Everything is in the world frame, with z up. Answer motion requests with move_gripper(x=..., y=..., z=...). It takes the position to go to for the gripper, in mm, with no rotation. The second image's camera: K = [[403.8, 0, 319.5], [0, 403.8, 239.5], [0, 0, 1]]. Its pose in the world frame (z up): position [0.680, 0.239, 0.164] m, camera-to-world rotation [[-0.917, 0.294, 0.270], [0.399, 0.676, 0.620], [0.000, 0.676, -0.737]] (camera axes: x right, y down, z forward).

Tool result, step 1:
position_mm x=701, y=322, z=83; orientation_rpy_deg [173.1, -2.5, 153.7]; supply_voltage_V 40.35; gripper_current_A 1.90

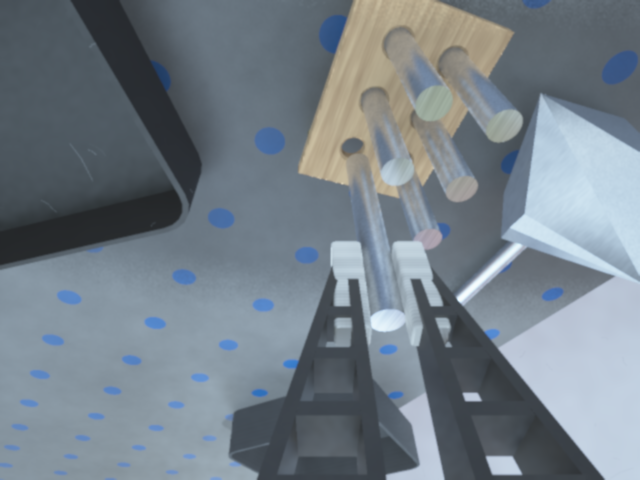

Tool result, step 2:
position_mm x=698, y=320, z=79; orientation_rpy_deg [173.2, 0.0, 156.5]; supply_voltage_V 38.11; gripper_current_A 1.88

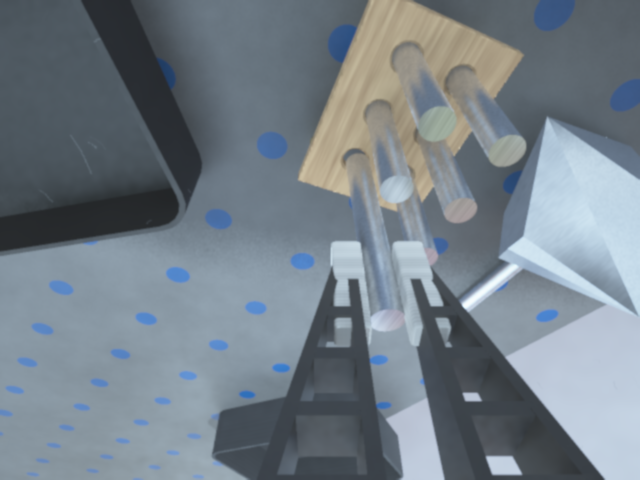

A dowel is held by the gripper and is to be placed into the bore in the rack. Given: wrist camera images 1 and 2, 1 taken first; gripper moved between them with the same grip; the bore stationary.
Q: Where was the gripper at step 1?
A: x=701, y=322, z=83
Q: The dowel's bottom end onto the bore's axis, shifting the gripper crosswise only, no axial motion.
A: move_gripper(x=699, y=320, z=79)
